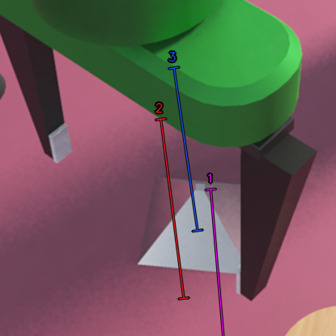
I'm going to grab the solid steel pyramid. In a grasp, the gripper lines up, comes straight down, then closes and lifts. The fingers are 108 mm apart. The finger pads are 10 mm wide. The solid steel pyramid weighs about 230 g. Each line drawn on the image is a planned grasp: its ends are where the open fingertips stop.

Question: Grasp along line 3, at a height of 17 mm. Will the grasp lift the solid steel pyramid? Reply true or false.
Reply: false
